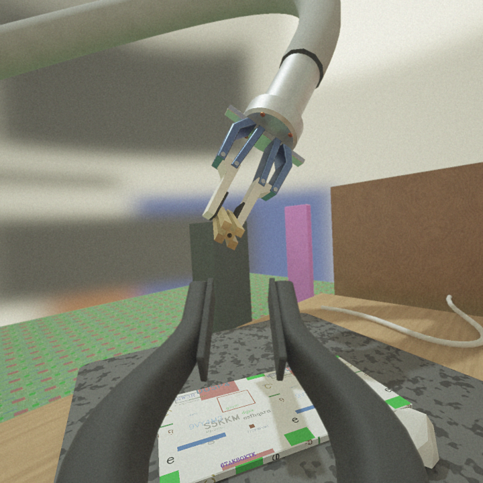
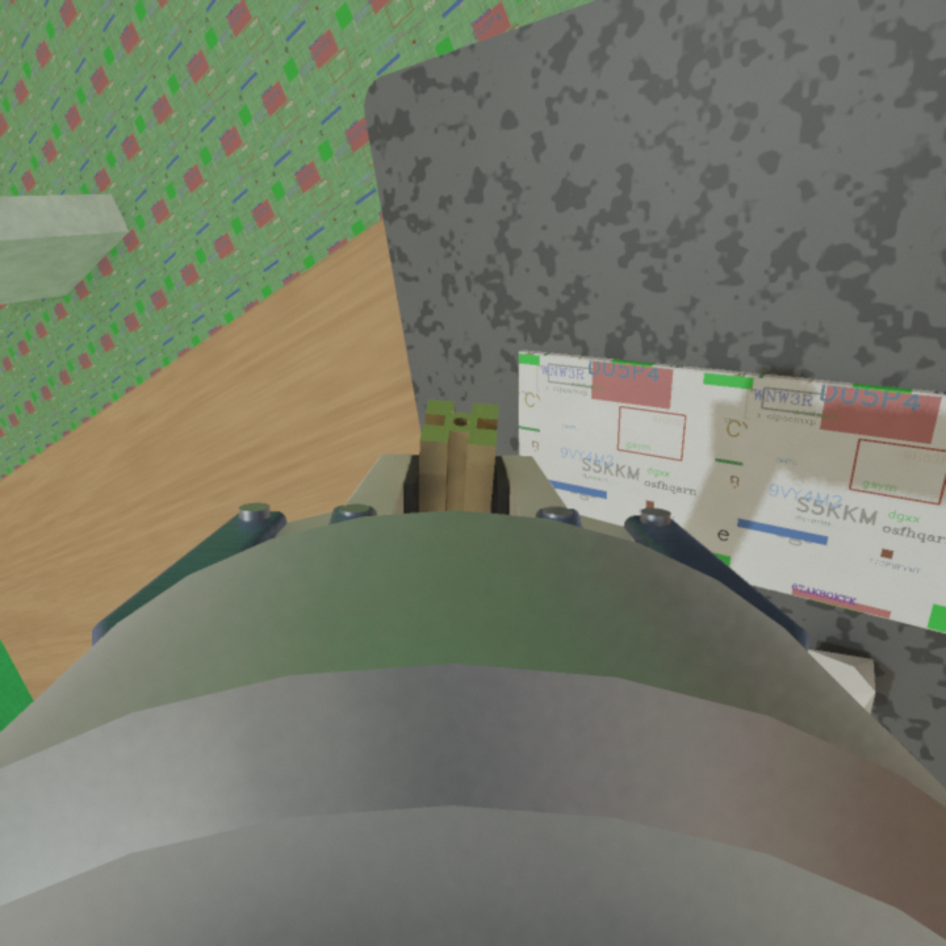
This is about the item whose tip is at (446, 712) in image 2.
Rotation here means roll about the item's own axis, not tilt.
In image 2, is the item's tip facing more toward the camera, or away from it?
away
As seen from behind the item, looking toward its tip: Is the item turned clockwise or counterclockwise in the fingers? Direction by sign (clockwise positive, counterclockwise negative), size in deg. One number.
4
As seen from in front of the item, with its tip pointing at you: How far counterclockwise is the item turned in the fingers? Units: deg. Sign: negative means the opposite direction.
4
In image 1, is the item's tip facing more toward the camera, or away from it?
toward
